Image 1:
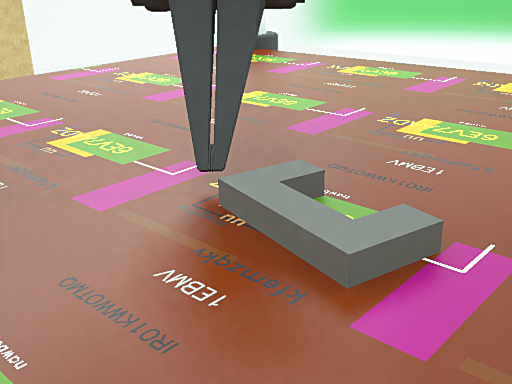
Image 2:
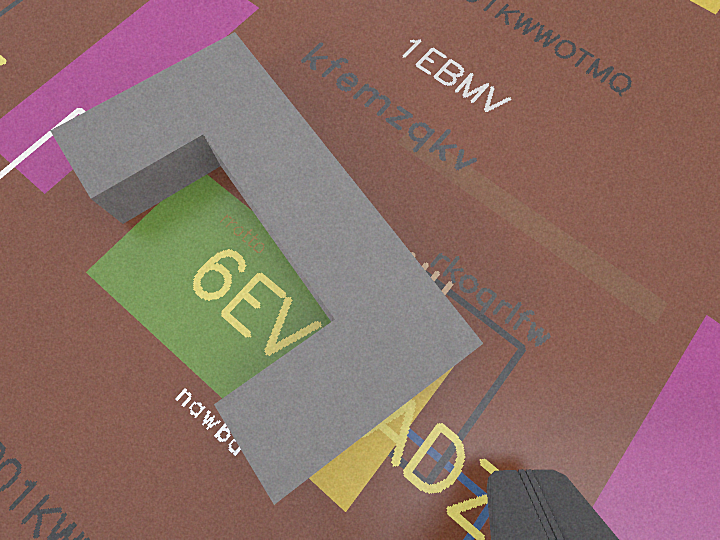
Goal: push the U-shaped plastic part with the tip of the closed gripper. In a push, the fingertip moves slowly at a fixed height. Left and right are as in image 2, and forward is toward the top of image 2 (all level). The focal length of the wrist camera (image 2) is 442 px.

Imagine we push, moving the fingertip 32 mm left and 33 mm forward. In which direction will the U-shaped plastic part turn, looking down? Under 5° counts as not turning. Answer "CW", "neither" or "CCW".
neither

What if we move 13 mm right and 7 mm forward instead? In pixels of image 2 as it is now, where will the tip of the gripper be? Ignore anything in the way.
[580, 442]

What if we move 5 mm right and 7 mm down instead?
[531, 471]
